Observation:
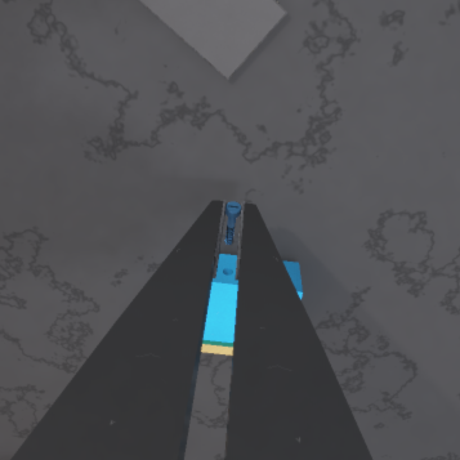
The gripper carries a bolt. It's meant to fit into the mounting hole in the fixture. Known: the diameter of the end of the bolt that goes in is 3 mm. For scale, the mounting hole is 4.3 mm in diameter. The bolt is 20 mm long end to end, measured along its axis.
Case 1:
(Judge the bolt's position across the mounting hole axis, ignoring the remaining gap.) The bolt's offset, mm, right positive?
-1.0 mm
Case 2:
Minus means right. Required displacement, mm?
-1.0 mm
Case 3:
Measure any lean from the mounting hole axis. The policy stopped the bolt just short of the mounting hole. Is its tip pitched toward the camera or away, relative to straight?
Its tip is pitched away from the camera.
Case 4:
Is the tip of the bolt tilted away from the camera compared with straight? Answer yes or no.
yes
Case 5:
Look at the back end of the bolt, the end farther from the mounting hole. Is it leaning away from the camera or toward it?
Toward it
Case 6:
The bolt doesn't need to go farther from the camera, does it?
Yes, it does.
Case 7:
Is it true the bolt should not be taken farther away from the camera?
No
